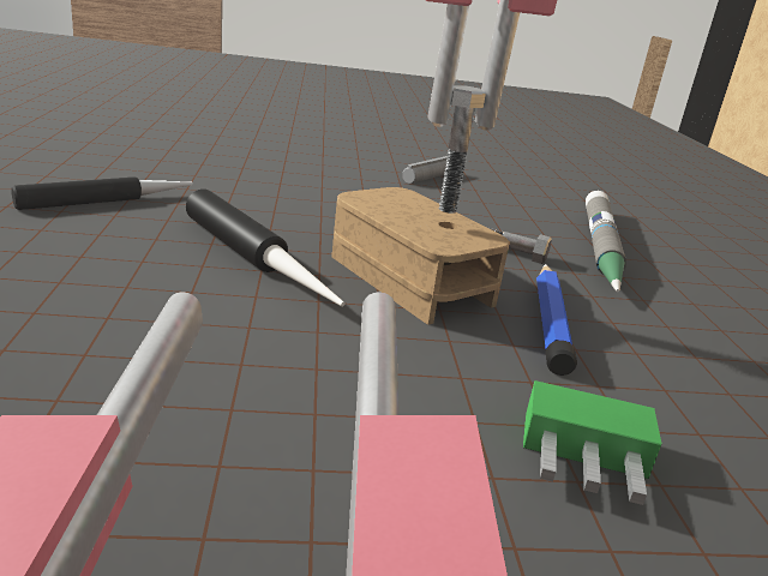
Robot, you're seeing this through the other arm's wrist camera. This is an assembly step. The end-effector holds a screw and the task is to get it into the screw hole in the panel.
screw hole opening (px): [448, 225]
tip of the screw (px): [447, 210]
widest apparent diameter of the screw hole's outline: 20 px
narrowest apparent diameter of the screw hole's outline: 7 px
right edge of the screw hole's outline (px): [457, 226]
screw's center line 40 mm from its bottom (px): [463, 113]
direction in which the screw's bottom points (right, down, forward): [-0.11, 0.89, 0.43]
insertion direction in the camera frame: [-0.12, 0.90, 0.43]
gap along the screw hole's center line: 7.3 mm
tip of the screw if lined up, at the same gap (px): [450, 209]
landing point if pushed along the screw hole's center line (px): [445, 226]

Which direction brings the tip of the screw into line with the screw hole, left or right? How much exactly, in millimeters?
right, 1.1 mm

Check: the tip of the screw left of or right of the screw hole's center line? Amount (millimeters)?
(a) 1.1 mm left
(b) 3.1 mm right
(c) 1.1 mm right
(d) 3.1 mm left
a

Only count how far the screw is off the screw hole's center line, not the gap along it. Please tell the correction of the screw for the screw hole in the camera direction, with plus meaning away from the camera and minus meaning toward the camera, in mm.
+2.6 mm
